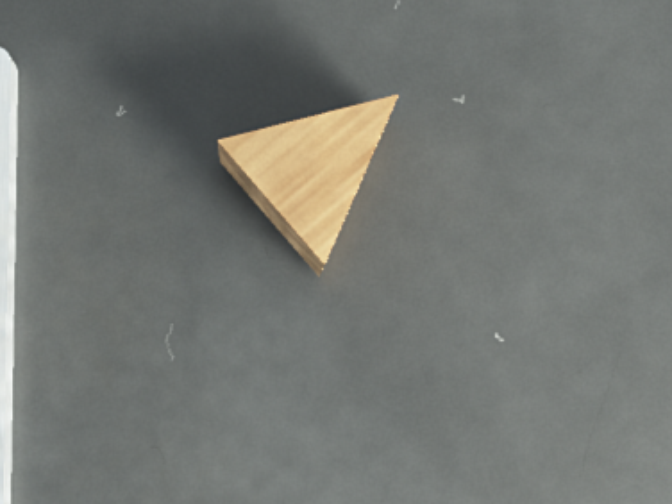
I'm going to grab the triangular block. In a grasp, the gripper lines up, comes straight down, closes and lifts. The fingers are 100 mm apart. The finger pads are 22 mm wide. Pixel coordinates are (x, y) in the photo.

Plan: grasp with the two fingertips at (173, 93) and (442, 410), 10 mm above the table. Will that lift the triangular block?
Yes
